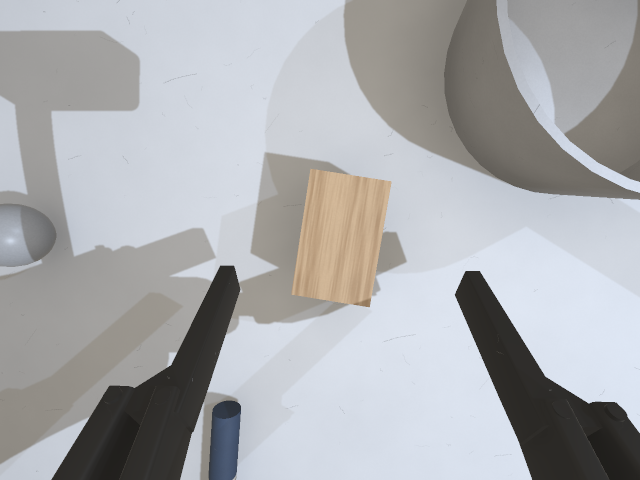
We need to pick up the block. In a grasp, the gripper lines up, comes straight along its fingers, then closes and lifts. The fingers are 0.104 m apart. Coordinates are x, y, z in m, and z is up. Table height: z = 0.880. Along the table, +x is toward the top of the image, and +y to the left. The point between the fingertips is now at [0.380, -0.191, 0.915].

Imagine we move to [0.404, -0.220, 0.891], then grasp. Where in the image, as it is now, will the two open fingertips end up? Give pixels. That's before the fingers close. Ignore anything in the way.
[302, 227] and [494, 231]

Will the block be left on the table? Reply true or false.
true
